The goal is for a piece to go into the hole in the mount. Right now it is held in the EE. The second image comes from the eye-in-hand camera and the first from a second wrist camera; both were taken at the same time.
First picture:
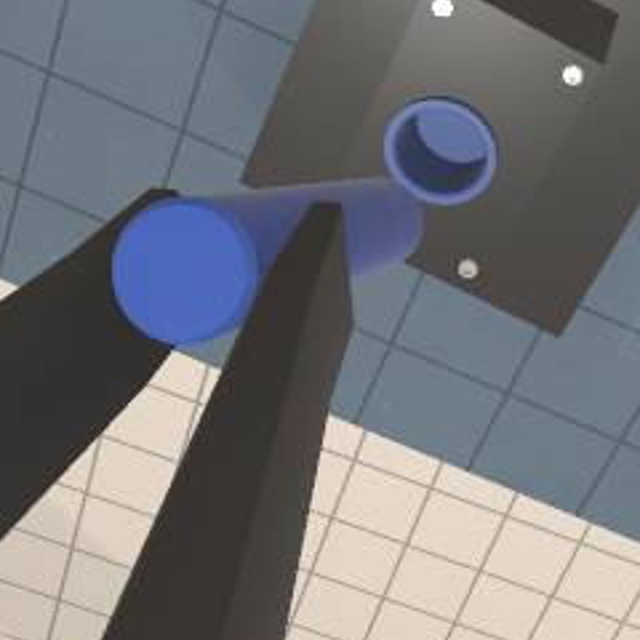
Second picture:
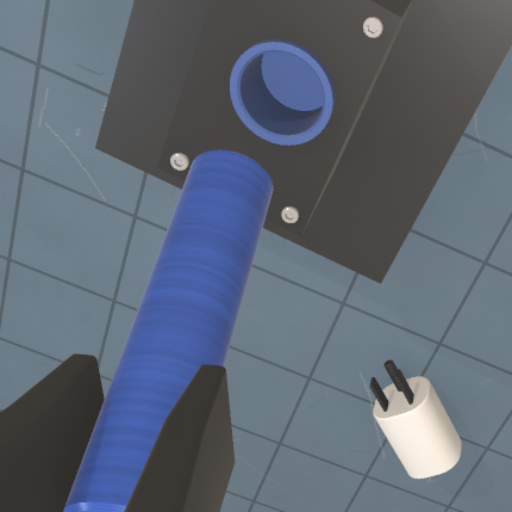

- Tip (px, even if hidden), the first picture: [380, 222]
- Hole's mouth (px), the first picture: [439, 153]
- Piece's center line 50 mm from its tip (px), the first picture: [280, 246]
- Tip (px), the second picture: [233, 177]
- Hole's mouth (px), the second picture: [281, 95]
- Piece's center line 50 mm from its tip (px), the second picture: [170, 371]
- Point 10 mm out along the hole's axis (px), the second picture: [271, 107]
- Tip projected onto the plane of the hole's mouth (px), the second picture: [285, 109]
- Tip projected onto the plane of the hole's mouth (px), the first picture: [436, 138]
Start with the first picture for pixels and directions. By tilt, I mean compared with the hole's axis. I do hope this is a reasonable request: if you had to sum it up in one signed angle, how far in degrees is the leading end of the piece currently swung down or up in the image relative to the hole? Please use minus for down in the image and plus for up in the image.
-22°
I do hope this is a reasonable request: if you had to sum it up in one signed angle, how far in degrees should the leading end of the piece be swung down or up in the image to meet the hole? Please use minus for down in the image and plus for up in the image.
+22°
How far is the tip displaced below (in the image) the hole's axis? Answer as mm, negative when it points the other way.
-3.9
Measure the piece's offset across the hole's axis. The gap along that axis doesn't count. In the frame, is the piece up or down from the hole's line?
It's up from the line in the frame.
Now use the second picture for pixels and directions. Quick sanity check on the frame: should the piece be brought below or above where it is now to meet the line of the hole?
Above
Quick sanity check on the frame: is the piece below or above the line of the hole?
Below
